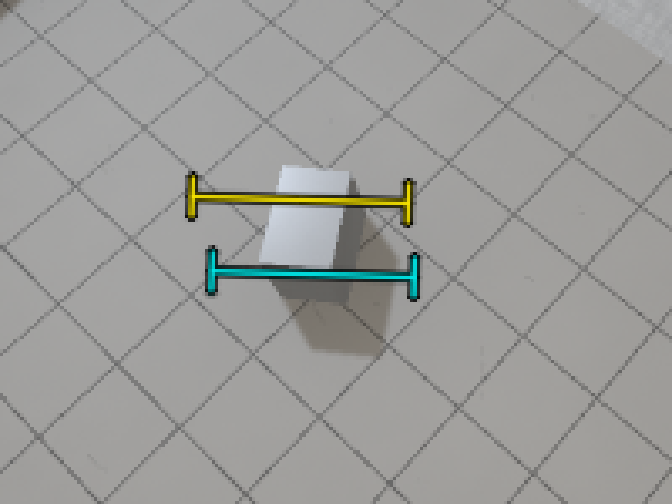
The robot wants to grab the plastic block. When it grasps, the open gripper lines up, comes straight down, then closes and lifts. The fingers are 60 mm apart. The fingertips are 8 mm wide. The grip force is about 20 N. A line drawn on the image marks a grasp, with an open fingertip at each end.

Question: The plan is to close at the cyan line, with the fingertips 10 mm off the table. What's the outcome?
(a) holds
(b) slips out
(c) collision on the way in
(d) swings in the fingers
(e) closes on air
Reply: a
